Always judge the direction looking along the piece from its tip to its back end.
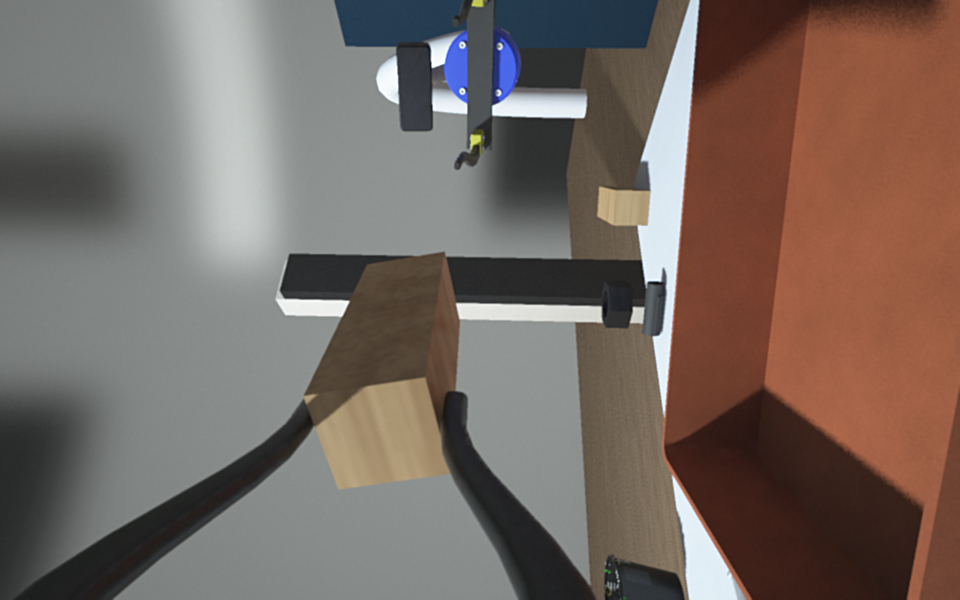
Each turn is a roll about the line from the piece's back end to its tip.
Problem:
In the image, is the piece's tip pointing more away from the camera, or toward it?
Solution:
away

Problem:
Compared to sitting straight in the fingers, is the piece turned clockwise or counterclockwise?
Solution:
clockwise
